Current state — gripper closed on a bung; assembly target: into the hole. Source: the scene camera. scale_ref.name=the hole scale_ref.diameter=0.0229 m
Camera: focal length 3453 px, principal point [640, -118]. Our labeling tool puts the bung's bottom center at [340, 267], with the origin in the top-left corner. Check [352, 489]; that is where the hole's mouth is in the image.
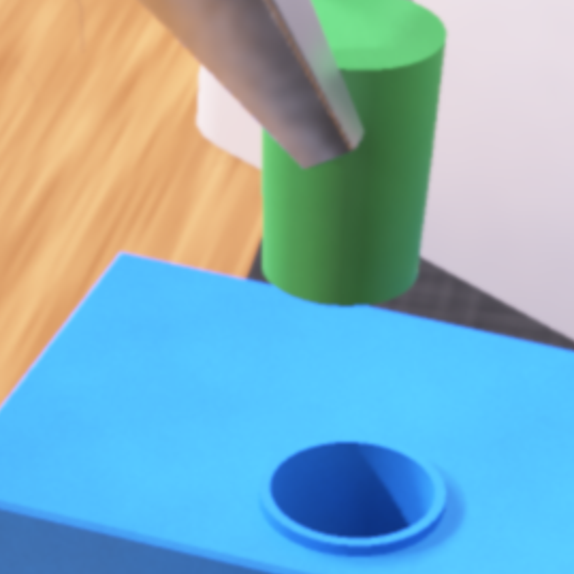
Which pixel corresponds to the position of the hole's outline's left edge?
[269, 484]
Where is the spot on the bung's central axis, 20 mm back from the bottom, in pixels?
[348, 135]
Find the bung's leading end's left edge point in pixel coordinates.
[262, 263]
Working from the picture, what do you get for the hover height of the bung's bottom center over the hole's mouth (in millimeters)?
35
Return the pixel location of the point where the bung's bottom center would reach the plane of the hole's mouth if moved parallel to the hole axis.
[324, 482]
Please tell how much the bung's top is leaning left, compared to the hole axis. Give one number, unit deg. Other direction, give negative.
+0.5
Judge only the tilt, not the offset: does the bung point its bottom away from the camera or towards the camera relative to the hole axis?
Towards
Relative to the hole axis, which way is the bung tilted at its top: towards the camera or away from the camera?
Away
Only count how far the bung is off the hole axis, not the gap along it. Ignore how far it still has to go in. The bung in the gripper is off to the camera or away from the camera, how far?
Away from the camera, 1 mm.
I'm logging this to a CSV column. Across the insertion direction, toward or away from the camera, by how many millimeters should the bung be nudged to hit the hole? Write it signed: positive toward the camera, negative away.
1
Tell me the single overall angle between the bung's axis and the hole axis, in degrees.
2.1
